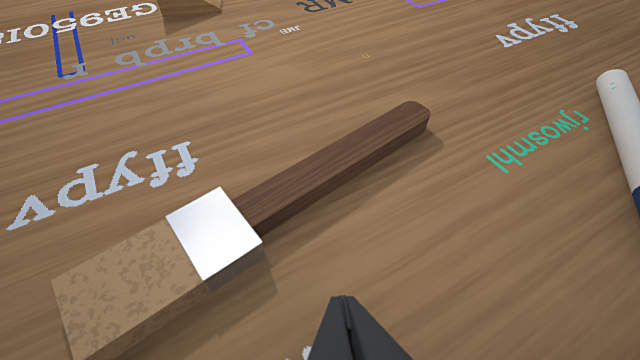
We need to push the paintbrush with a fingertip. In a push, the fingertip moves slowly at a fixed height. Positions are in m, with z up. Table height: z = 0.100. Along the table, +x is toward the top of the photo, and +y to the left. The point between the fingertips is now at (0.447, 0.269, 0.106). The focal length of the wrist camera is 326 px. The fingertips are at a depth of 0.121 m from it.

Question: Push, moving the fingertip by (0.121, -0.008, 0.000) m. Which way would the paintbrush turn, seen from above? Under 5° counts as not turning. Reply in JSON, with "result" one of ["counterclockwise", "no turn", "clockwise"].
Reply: {"result": "counterclockwise"}
